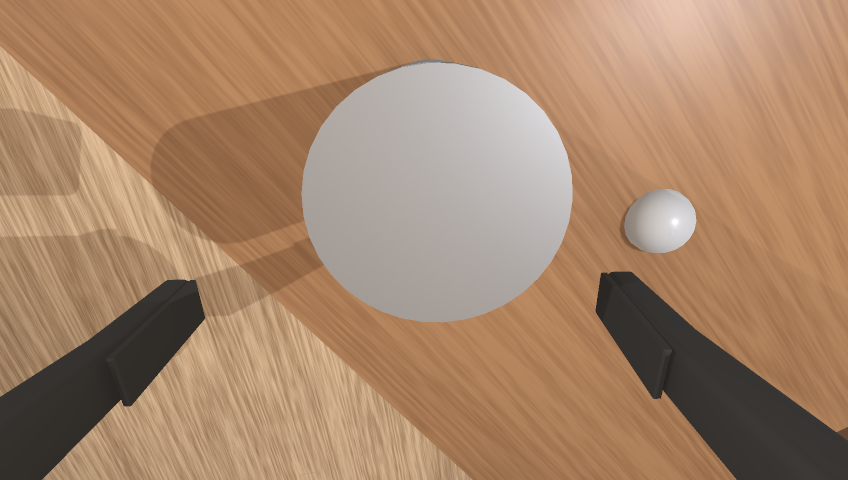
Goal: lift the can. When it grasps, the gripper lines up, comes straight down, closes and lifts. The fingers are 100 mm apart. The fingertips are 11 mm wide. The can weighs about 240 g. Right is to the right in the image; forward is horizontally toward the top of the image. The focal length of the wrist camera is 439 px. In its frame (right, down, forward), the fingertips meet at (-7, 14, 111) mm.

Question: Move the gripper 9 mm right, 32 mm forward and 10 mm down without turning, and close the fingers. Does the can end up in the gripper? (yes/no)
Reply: yes

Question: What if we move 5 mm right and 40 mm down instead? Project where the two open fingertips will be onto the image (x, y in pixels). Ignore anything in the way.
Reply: (273, 239) and (571, 233)

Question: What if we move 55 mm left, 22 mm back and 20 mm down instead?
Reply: (72, 327) and (388, 322)

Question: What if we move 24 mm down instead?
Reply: (238, 259) and (569, 253)

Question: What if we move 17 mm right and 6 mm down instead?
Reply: (275, 287) and (652, 280)

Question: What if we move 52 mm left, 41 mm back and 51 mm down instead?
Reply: (151, 323) and (403, 319)
